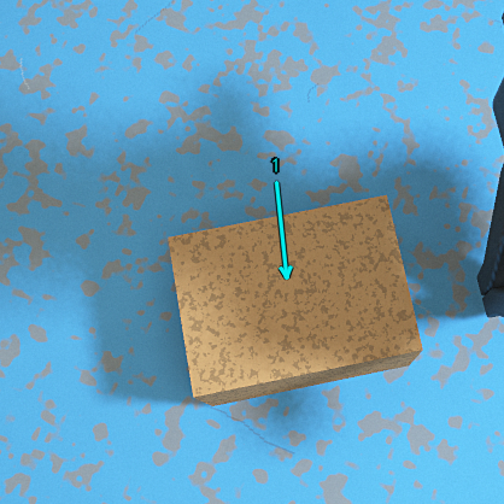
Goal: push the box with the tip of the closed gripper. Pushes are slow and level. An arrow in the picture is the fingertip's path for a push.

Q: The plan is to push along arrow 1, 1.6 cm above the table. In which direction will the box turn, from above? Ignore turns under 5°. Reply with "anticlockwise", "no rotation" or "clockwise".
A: no rotation
